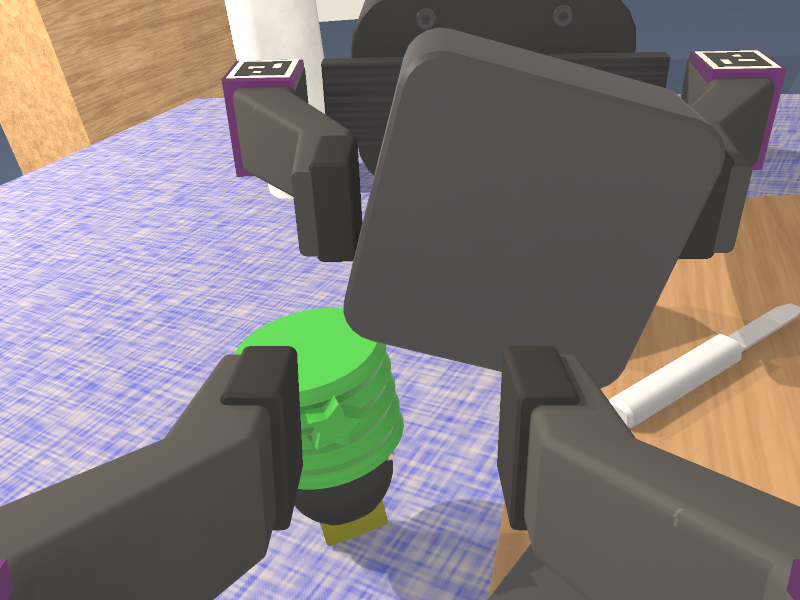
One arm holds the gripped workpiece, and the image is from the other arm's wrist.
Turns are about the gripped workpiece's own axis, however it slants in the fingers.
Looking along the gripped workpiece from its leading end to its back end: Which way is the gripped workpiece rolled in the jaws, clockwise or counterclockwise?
clockwise
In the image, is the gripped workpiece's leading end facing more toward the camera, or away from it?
toward
